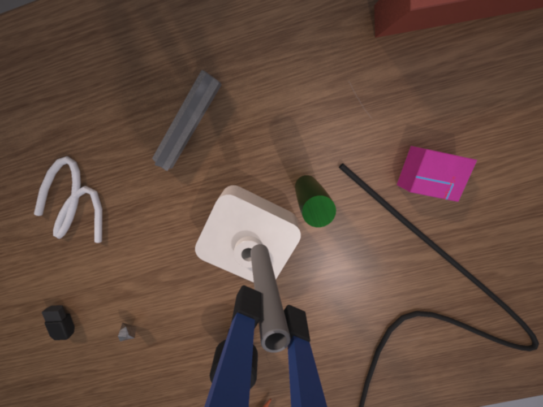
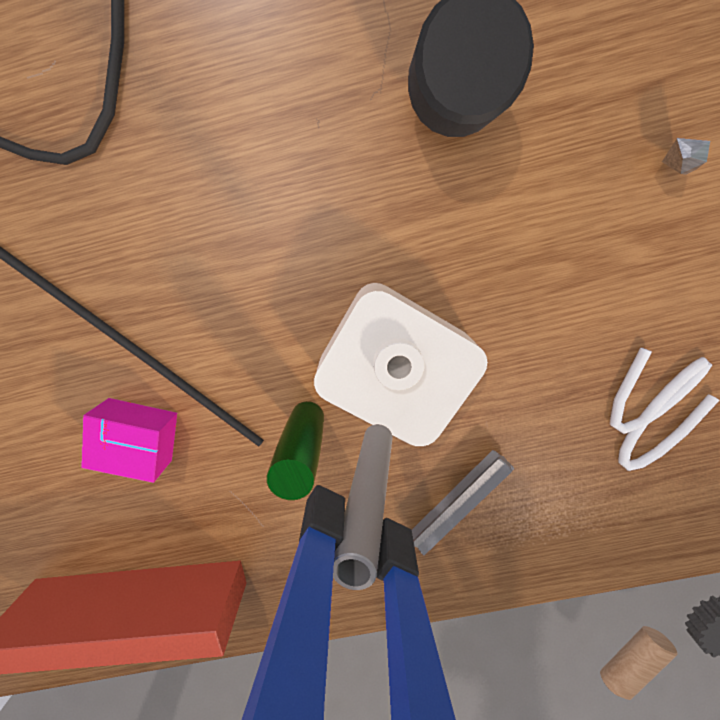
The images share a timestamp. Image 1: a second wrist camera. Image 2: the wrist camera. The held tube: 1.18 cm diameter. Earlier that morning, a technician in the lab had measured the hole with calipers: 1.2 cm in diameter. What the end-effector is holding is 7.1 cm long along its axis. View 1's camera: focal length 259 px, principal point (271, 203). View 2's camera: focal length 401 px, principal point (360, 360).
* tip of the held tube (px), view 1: (259, 252)
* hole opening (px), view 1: (248, 254)
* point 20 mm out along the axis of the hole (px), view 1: (246, 268)
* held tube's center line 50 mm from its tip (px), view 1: (269, 305)
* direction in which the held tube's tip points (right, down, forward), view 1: [-0.13, -0.32, 0.94]
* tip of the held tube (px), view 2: (378, 436)
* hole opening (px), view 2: (399, 367)
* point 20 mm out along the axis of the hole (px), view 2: (403, 382)
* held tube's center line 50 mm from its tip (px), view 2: (363, 517)
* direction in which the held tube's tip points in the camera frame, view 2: [0.13, -0.31, 0.94]
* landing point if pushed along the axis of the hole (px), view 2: (375, 404)
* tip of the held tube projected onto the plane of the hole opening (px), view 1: (261, 231)
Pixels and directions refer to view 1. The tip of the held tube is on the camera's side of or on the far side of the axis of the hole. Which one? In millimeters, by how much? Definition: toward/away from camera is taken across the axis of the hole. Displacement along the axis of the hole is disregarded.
camera's side, 21.3 mm
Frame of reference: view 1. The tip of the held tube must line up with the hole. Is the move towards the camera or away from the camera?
away
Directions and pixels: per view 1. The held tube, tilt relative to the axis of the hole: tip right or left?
left
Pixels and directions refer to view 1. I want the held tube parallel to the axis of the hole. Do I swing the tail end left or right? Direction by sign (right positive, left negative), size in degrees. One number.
-7.7
